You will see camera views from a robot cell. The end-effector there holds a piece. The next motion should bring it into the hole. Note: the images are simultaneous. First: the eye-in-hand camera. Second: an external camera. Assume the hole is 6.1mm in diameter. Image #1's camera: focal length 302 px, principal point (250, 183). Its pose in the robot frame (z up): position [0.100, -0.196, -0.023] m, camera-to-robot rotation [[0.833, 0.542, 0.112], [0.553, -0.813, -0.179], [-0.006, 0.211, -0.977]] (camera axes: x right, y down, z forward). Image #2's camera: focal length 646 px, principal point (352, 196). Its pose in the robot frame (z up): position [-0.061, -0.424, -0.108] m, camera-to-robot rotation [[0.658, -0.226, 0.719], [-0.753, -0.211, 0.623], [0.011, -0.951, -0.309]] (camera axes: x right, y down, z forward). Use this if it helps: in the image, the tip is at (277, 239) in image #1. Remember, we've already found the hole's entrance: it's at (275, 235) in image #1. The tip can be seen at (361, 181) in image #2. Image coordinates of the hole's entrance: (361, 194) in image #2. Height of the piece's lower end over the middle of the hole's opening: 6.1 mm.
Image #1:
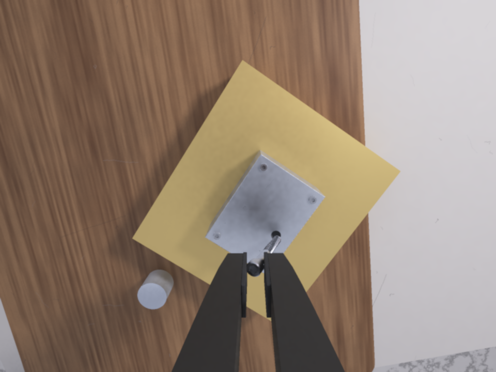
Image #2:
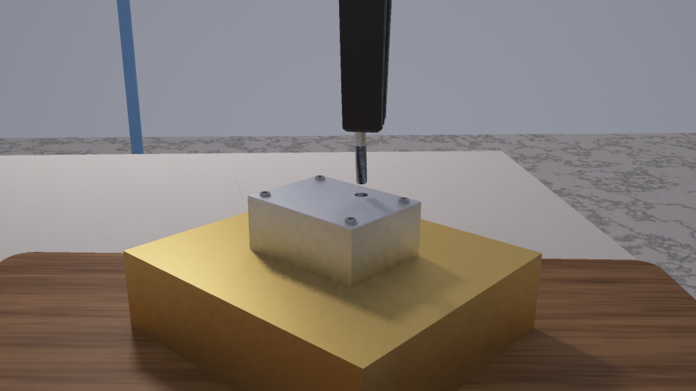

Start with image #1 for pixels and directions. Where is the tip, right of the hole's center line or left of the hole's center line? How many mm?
0.3 mm right
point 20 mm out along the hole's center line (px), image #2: (361, 151)
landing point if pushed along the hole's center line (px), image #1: (276, 235)
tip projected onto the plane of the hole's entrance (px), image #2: (361, 194)
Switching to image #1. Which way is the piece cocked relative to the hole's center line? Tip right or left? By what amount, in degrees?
21° right
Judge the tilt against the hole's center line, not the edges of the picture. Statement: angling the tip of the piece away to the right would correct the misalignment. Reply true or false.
false
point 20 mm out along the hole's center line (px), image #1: (278, 249)
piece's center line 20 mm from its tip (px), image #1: (266, 253)
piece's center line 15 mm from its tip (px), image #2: (360, 154)
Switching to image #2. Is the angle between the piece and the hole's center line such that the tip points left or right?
right
